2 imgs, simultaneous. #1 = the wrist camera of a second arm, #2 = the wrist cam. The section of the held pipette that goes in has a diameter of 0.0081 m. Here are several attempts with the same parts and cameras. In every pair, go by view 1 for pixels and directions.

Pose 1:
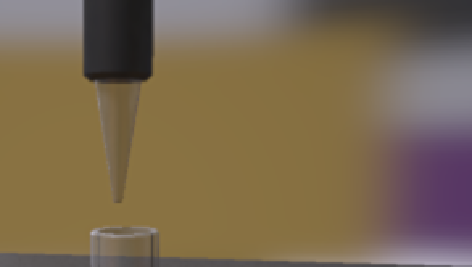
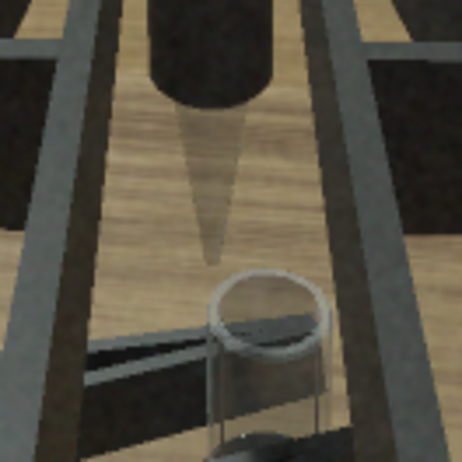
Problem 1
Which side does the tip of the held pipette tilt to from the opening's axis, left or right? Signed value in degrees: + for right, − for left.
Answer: -1

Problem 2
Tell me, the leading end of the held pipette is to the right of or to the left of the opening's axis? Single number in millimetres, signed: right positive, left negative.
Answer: -1.3
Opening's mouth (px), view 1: x=125, y=230

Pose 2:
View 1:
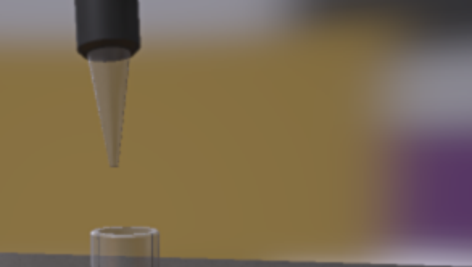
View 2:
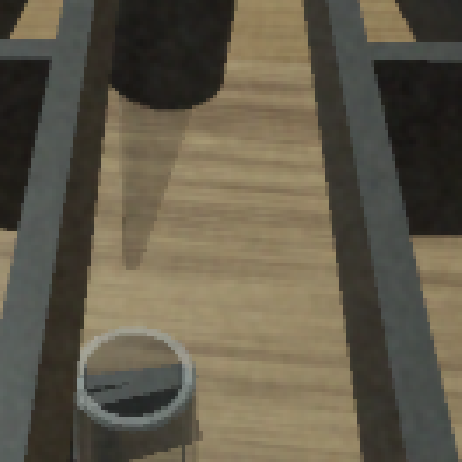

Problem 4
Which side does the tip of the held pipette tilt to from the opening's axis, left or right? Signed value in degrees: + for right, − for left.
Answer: 2

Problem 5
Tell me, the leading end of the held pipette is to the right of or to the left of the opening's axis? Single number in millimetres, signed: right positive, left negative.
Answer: -2.0
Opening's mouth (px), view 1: x=125, y=230

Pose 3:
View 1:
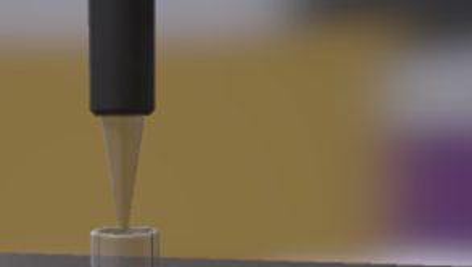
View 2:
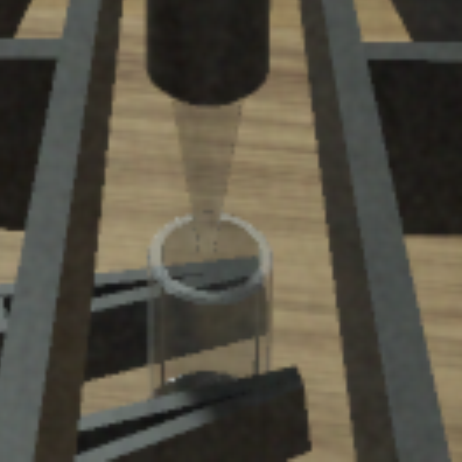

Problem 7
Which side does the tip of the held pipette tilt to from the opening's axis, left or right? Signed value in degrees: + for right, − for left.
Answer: 0

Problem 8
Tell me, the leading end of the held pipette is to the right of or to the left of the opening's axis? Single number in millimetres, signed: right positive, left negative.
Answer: -0.3
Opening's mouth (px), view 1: x=125, y=230

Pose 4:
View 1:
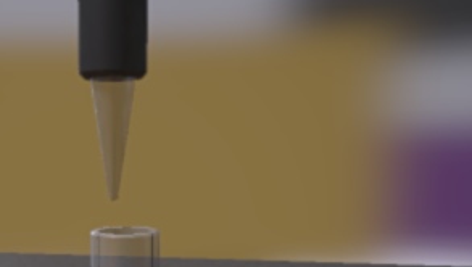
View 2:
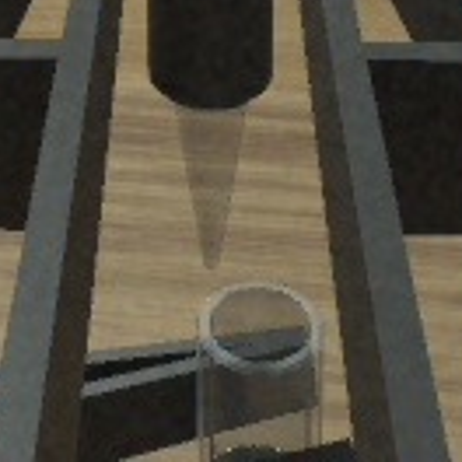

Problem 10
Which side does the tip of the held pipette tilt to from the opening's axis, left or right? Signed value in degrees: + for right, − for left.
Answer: 0

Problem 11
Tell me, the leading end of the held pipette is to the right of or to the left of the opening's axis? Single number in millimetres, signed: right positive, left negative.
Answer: -2.1
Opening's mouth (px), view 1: x=125, y=230

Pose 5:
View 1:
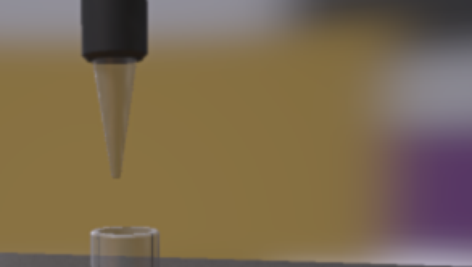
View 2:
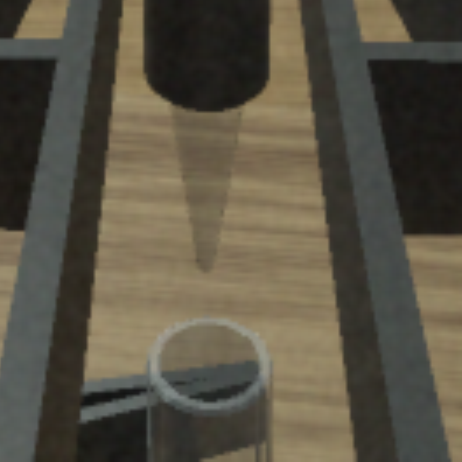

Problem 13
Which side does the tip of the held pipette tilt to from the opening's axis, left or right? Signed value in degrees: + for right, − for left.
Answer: 0

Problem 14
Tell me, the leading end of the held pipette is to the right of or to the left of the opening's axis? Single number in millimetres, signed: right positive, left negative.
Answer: -1.6
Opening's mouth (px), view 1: x=125, y=230

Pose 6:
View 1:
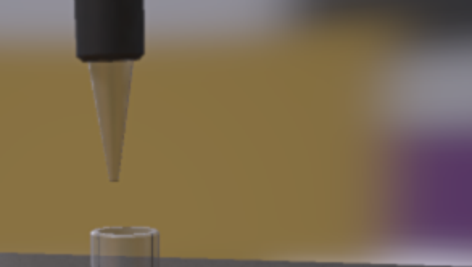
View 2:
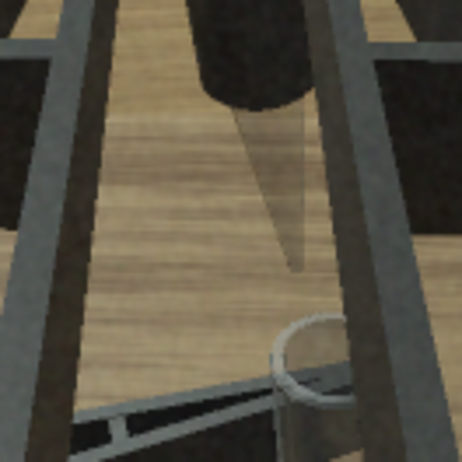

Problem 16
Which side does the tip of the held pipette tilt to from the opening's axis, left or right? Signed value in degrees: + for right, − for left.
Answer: 1

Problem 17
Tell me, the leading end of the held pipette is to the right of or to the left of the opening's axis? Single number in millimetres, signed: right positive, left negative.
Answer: -2.0
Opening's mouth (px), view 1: x=125, y=230
